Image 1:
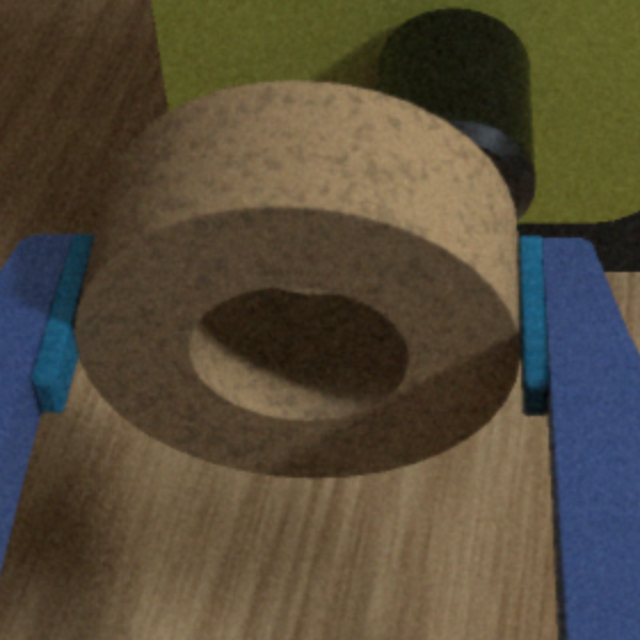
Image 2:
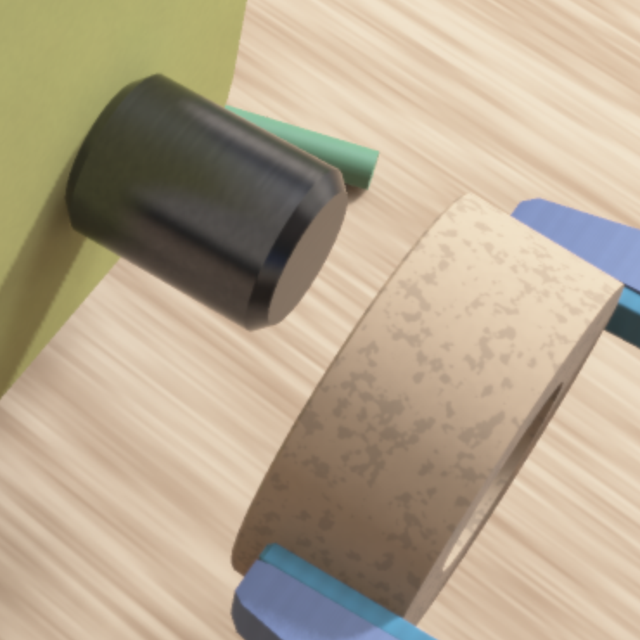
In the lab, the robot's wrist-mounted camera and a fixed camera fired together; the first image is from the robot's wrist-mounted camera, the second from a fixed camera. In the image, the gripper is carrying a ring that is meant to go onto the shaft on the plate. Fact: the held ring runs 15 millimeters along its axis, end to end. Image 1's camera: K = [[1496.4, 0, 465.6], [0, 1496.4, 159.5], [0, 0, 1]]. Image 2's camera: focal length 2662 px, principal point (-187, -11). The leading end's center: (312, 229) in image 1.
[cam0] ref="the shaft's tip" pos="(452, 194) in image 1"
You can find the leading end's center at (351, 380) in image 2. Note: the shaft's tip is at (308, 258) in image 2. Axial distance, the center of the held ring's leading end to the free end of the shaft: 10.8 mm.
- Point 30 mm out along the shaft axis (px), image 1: (449, 431)
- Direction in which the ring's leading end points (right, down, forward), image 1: [0.00, -0.71, 0.70]
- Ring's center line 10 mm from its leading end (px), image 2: (454, 446)
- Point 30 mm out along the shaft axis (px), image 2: (611, 429)
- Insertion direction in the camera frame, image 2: [-0.80, -0.45, 0.41]
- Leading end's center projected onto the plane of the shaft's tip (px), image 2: (242, 316)
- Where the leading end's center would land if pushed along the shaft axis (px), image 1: (321, 153)
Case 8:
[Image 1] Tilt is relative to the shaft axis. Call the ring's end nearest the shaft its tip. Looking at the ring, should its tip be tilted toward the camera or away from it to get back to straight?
away
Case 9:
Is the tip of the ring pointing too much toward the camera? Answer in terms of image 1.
Yes
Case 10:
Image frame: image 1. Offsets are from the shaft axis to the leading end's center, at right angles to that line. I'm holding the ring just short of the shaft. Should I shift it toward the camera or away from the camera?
I should shift it away from the camera.
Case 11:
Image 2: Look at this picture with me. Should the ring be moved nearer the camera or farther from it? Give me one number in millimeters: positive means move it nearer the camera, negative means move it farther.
-12 mm
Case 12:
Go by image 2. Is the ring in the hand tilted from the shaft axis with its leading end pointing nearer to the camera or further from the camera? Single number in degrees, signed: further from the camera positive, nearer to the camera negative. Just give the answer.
-4
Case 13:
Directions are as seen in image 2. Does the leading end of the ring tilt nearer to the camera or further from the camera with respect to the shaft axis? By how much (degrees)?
4° nearer
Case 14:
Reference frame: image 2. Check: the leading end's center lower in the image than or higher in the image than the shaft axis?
Lower
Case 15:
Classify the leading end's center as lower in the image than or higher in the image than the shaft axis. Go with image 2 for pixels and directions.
Lower
